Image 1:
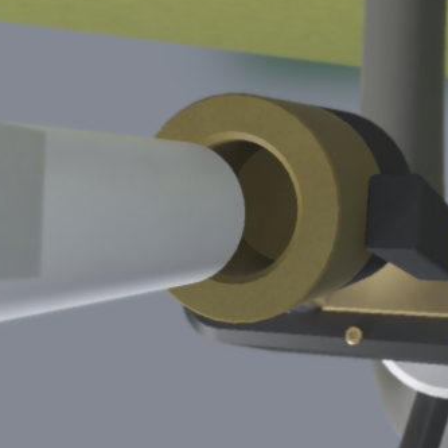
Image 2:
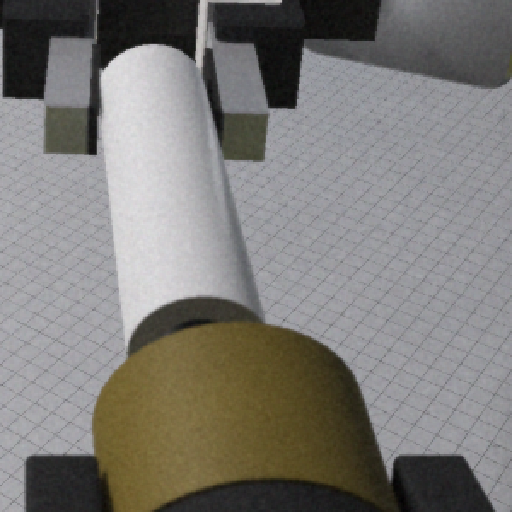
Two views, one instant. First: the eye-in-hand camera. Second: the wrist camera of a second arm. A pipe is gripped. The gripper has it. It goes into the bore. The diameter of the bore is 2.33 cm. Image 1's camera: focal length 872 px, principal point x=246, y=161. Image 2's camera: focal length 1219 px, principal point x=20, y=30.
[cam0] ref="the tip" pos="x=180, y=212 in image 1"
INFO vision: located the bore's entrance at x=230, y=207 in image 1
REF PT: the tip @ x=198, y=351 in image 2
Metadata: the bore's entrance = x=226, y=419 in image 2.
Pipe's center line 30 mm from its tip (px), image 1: x=64, y=217
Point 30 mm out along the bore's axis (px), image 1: x=137, y=217
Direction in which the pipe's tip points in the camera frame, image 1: [0.42, 0.03, 0.91]
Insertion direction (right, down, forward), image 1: [0.41, 0.00, 0.91]
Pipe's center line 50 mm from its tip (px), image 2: x=164, y=164
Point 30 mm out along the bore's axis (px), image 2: x=200, y=278
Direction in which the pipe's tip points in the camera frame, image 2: [0.00, 0.48, -0.88]
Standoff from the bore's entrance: 13 mm
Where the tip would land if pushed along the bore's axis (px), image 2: x=210, y=419
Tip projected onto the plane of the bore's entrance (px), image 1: x=218, y=208
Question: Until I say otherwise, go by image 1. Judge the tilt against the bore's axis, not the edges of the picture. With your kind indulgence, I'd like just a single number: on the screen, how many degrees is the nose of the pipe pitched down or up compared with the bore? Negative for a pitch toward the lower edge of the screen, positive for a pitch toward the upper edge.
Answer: -2°
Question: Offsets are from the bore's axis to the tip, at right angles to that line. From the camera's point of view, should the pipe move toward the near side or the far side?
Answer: Toward the near side.
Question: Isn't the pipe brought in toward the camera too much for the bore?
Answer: No
